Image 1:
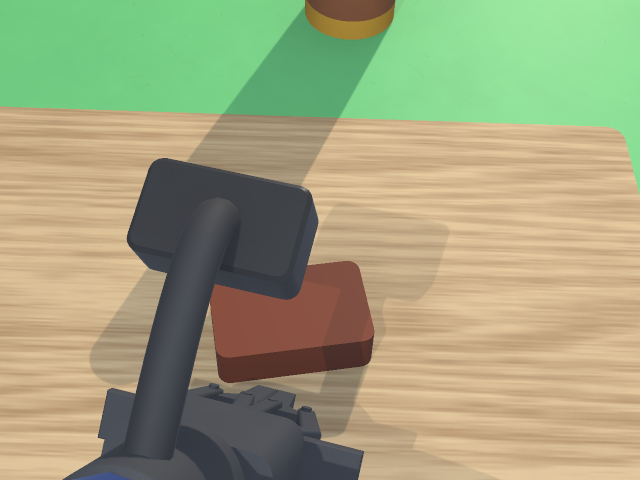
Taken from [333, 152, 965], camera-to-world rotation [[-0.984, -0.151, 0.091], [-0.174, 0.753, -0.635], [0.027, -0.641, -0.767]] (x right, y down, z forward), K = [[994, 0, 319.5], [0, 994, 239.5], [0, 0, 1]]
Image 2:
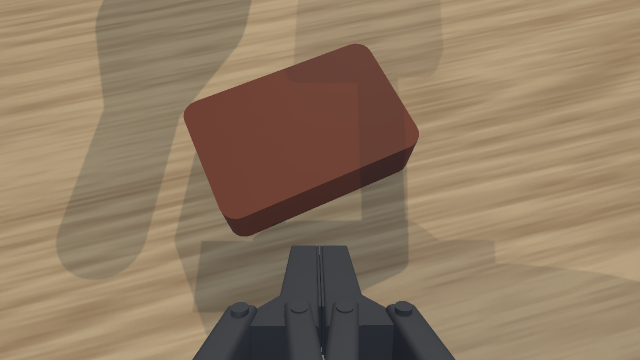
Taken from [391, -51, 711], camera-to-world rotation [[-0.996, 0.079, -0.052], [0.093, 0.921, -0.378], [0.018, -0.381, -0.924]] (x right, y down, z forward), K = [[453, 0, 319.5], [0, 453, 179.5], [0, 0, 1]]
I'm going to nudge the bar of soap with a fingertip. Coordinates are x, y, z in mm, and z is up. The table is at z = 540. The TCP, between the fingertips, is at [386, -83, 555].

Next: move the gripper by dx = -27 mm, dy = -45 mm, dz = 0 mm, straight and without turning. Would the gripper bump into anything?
Yes
